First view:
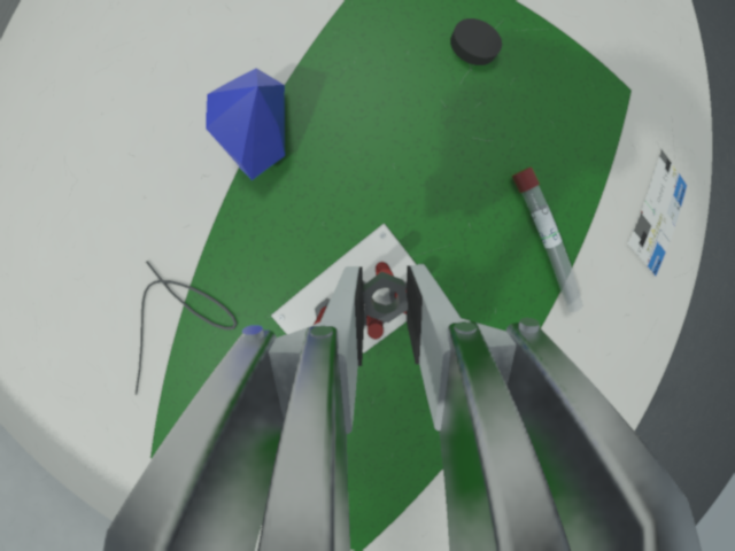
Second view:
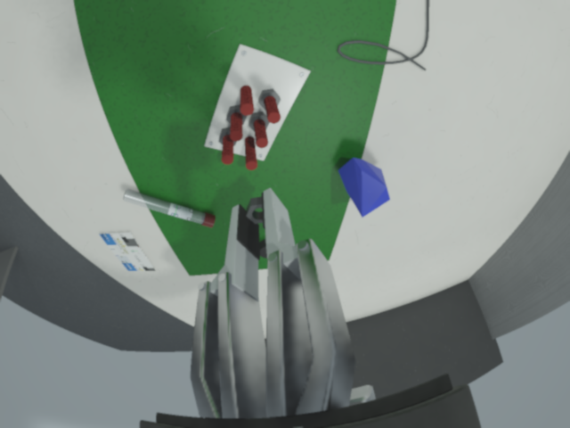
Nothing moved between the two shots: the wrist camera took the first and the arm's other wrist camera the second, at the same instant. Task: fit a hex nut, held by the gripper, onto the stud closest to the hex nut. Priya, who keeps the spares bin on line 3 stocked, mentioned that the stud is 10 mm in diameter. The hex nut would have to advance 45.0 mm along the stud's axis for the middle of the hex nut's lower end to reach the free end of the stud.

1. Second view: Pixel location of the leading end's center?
(259,206)

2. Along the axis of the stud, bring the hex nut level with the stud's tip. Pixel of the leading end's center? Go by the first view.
(380,275)

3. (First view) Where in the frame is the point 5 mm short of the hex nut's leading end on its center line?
(385,297)

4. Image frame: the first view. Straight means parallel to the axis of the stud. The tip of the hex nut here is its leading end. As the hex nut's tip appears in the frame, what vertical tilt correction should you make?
Tip tilted down

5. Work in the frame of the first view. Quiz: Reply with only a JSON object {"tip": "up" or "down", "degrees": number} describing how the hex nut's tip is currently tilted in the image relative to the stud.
{"tip": "up", "degrees": 9}

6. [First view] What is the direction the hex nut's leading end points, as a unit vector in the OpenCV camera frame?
[0.02, -0.31, 0.95]

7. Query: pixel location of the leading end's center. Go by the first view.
(384,292)

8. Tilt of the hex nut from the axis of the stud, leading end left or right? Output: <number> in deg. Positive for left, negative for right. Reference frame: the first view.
-1

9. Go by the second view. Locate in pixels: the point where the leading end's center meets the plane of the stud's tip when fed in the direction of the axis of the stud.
(255,165)

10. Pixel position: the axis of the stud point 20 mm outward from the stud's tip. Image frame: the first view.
(387,284)

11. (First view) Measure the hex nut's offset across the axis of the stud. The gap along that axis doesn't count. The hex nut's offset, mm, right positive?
-2.7 mm

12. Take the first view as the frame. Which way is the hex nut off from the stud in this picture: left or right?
left

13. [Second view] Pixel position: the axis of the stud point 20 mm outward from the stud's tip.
(253,182)

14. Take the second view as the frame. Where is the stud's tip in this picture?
(251,165)

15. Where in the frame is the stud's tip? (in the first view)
(385,277)

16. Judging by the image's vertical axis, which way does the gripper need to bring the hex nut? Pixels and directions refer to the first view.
Down

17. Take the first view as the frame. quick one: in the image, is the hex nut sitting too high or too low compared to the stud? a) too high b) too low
a

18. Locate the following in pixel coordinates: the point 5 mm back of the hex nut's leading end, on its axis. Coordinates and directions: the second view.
(259,210)
